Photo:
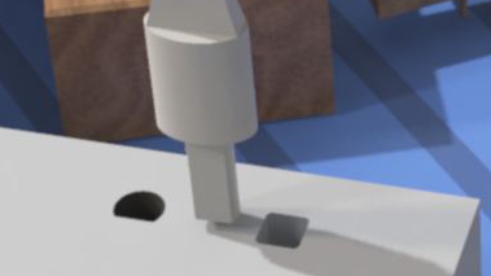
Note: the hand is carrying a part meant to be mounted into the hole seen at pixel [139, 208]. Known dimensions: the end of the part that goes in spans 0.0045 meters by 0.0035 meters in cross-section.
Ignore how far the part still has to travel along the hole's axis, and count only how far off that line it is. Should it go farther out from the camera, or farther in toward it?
Farther out from the camera, 4 mm.

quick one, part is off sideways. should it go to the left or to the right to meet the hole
to the left

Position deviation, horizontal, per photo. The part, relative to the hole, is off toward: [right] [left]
Right
